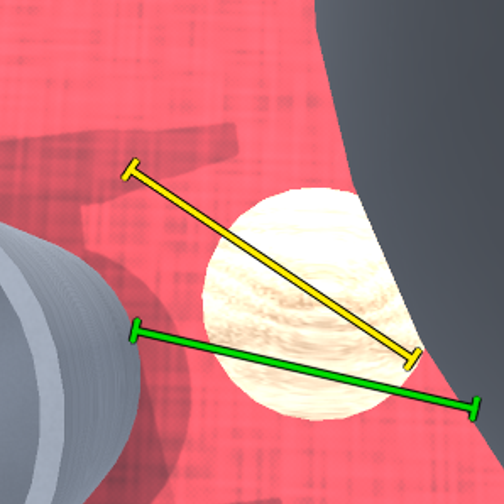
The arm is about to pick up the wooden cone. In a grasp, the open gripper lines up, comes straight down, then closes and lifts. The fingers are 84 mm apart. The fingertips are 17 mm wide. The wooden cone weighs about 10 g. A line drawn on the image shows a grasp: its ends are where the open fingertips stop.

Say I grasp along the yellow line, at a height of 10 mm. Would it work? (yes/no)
no
